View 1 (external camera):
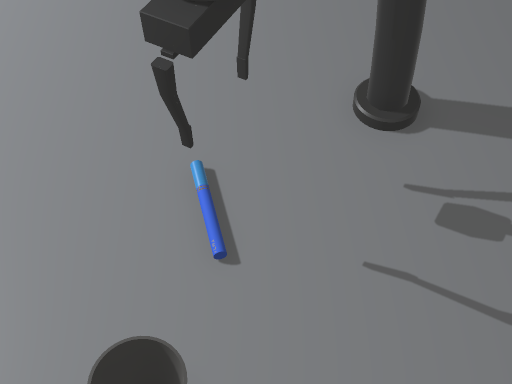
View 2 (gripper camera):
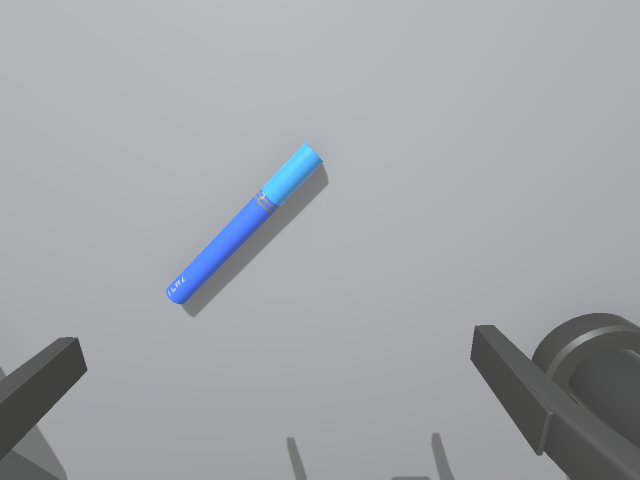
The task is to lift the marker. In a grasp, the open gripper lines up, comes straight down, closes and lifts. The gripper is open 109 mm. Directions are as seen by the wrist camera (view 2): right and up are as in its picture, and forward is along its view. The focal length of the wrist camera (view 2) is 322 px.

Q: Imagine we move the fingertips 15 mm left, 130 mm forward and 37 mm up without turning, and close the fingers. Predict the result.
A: It's held firmly, and lifts cleanly.

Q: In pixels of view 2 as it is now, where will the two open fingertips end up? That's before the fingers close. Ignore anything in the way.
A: [201, 231] and [361, 227]

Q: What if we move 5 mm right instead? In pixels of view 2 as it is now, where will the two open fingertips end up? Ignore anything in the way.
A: [99, 353] and [488, 342]

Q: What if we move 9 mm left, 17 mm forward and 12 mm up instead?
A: [92, 299] and [419, 290]

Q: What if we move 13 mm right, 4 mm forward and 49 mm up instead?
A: [137, 181] and [511, 172]

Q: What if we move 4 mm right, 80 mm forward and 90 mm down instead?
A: [202, 470] and [408, 464]
